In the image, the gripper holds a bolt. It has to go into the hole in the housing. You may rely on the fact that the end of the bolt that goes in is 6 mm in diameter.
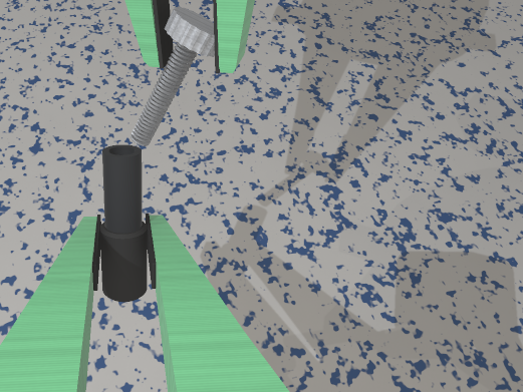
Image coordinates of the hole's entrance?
[122, 150]
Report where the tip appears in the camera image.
[139, 140]
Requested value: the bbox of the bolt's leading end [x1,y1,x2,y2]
[130, 133, 148, 146]
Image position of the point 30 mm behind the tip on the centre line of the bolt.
[190, 42]
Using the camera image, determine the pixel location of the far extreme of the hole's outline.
[122, 146]
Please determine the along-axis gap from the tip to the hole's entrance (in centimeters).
0.14 cm
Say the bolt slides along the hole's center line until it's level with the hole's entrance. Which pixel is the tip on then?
[139, 144]
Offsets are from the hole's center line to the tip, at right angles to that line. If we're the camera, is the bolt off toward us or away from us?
away from us
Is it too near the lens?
No
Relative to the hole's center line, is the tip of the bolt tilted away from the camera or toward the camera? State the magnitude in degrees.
Away, 13°
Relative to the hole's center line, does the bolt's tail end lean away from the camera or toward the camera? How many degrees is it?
Toward, 13°
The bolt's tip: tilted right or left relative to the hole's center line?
Left
